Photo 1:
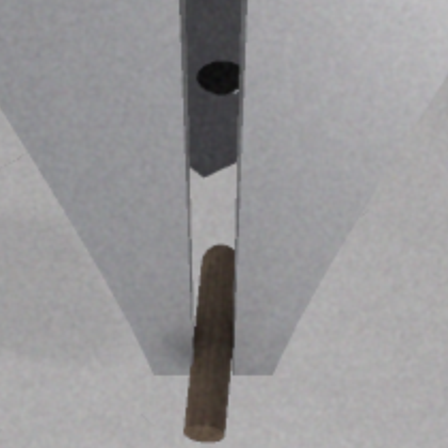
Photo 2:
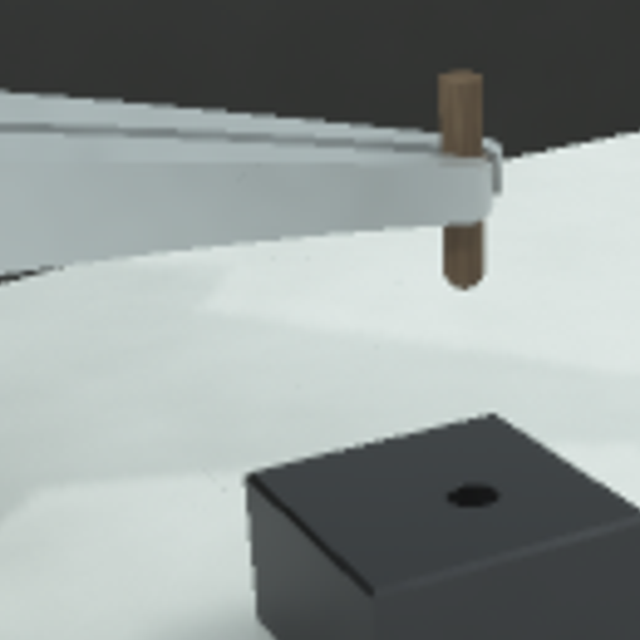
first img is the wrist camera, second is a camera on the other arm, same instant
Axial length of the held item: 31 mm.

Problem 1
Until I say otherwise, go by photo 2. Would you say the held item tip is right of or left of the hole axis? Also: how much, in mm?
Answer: Left, 0.5 mm

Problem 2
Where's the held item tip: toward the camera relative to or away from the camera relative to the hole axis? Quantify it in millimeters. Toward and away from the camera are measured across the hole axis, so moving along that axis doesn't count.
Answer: Away, 0.1 mm

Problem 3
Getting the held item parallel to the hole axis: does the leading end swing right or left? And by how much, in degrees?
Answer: 0 degrees

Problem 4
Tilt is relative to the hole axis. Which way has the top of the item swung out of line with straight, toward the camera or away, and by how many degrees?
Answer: Toward the camera, 5°

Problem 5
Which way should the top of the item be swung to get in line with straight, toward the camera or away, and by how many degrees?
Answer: Away from the camera, 5°
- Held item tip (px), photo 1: (222, 247)
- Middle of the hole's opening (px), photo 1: (221, 78)
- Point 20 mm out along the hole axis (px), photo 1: (222, 178)
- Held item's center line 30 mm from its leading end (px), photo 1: (205, 424)
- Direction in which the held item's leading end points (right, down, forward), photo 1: [0.09, -0.92, 0.38]
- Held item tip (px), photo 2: (464, 287)
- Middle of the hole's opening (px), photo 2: (472, 495)
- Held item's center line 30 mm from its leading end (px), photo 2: (460, 87)
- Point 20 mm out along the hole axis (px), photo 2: (469, 373)
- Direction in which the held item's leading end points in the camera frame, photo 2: [0.03, 0.83, 0.56]
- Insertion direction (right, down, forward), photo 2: [0.04, 0.88, 0.48]
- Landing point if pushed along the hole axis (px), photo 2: (469, 495)
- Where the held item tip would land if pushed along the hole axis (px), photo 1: (221, 76)
